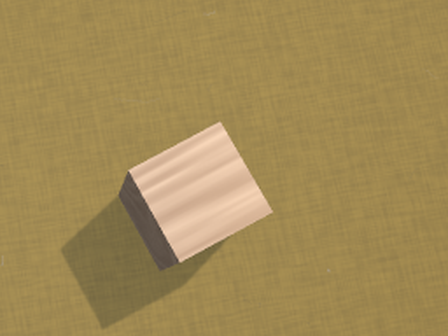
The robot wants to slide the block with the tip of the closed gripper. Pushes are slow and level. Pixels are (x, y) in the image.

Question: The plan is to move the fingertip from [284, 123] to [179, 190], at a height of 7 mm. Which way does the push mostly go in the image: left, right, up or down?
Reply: left

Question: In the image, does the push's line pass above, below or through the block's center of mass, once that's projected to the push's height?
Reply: Above it

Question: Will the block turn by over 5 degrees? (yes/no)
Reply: yes
